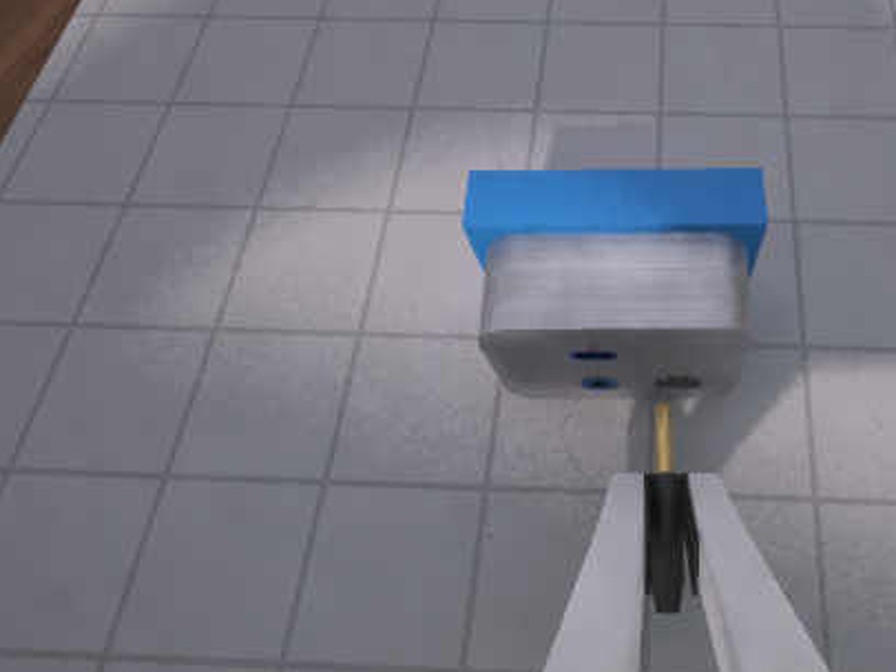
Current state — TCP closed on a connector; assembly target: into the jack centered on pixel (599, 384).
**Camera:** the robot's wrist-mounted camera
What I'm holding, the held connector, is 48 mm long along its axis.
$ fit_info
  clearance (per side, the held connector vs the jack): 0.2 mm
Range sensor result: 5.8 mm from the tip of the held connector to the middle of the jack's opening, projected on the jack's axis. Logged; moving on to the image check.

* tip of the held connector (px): (663, 404)
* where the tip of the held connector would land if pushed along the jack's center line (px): (663, 382)
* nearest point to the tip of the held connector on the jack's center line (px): (598, 405)
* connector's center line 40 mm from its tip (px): (667, 574)
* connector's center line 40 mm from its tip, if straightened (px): (667, 574)
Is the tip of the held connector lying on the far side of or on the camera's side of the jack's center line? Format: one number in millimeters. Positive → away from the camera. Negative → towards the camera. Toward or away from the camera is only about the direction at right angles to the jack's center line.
-1.5
